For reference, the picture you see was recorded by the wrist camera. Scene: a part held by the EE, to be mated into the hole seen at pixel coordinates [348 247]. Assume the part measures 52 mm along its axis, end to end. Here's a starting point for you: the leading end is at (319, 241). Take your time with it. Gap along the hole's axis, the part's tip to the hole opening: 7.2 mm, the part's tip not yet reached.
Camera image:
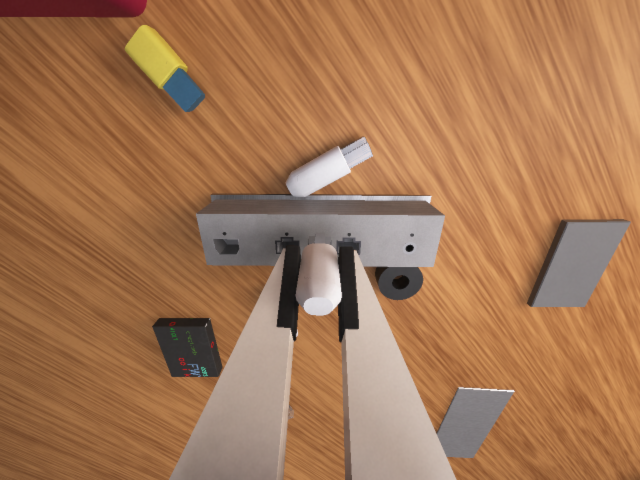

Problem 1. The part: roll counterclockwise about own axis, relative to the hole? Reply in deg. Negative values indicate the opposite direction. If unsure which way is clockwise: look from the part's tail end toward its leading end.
-1

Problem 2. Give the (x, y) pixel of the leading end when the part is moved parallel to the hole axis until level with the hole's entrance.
(320, 236)

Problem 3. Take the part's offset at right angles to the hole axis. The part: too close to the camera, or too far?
Too close

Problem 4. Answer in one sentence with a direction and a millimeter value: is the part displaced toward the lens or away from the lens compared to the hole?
It is displaced 9.1 mm toward the lens.

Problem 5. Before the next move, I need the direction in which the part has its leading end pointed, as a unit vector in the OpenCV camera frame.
[0.01, -0.43, 0.90]

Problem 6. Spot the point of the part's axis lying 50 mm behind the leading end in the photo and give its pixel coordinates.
(318, 301)

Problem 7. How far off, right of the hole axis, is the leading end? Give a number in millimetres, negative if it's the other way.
-15.4

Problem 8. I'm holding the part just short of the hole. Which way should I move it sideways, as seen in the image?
Right.
